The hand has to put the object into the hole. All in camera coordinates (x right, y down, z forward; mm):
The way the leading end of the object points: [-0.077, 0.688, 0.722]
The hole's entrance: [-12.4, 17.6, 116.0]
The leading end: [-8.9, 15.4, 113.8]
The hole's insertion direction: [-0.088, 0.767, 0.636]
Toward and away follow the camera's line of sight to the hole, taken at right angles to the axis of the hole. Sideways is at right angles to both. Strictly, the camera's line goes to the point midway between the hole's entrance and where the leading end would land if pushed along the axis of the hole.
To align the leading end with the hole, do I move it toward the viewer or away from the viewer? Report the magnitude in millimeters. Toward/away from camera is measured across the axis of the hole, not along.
0 mm
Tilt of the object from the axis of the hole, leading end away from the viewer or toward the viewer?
away
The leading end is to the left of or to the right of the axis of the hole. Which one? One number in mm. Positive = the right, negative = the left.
3
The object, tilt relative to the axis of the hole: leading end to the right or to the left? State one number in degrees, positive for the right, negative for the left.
1
